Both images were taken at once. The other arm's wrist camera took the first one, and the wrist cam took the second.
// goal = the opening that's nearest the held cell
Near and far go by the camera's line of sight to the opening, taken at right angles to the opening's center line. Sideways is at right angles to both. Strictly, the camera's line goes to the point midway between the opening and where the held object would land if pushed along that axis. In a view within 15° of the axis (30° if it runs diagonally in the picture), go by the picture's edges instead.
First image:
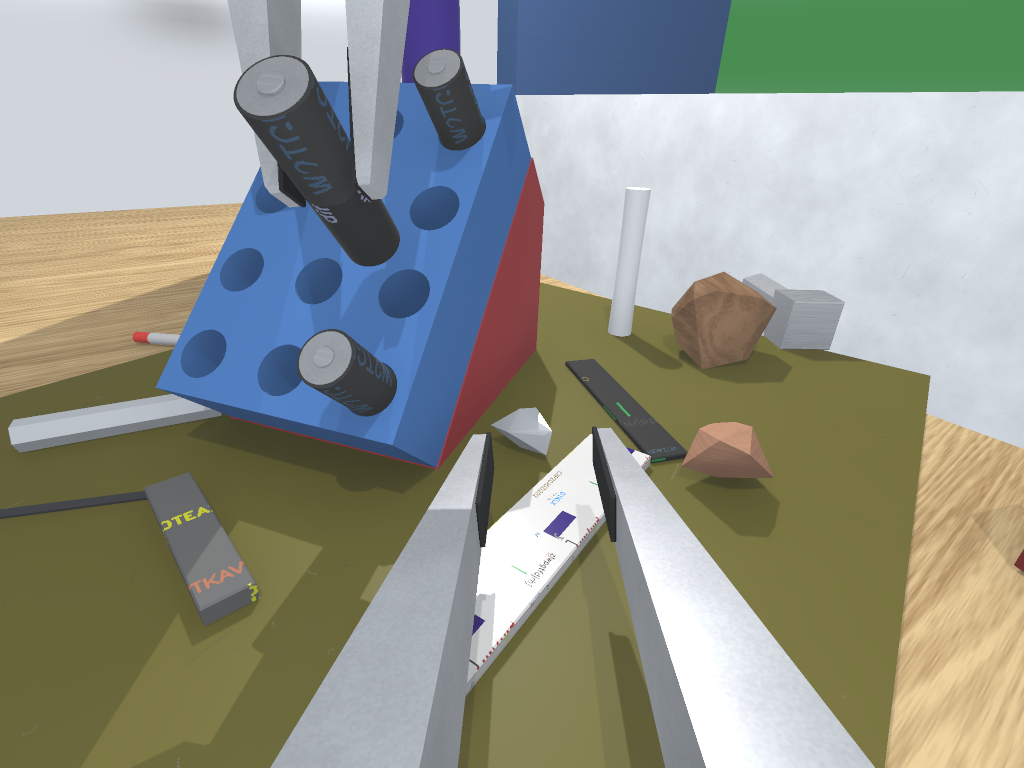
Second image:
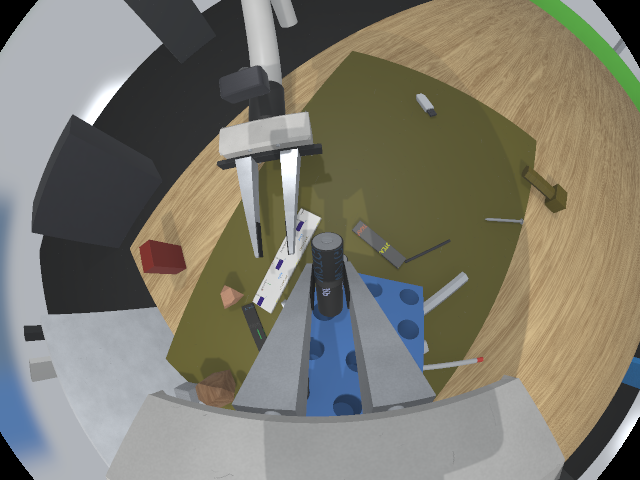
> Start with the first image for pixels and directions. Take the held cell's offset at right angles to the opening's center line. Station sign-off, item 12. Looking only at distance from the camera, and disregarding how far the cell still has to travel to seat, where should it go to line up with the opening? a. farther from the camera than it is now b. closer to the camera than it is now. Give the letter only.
b

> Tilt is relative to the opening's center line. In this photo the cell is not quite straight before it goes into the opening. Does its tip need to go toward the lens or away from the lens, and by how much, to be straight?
Toward the lens, 5.0°

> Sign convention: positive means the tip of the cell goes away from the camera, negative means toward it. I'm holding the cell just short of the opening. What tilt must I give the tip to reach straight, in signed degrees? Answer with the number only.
-5.0

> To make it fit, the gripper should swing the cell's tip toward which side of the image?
Right
